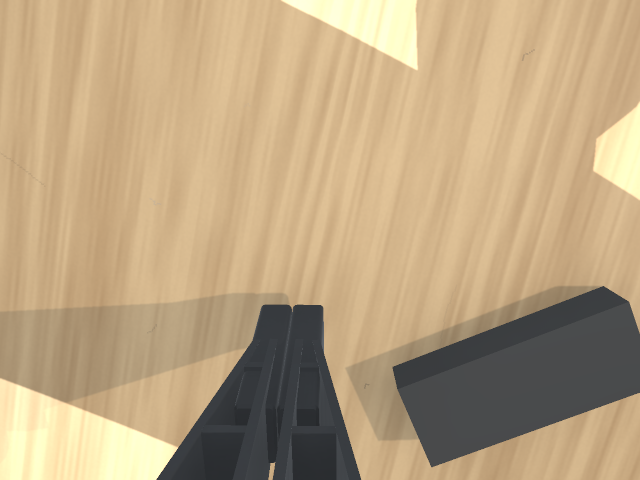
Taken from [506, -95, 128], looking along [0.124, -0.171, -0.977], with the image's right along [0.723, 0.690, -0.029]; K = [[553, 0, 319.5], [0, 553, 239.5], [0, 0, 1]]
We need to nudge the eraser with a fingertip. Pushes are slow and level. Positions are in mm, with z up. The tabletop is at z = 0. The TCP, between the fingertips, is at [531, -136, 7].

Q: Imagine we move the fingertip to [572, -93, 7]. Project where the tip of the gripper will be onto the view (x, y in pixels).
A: [552, 320]

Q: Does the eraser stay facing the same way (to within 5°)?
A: No.
